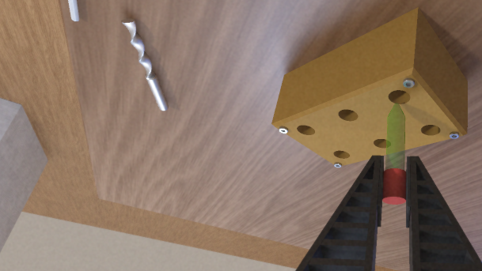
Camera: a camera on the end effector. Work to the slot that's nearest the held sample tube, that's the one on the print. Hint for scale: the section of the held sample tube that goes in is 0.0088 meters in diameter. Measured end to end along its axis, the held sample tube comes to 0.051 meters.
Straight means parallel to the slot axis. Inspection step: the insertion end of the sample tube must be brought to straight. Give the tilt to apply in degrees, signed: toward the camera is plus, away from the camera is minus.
-2°
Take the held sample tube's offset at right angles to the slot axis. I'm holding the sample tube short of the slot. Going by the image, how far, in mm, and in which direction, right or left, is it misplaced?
0.9 mm, left
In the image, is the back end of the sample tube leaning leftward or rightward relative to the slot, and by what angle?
Rightward, 3°
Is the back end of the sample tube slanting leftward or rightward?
It slants rightward.
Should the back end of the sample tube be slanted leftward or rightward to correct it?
It should be slanted leftward.
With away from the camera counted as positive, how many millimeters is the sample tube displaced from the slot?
2.7 mm
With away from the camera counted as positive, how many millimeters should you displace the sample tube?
-2.7 mm
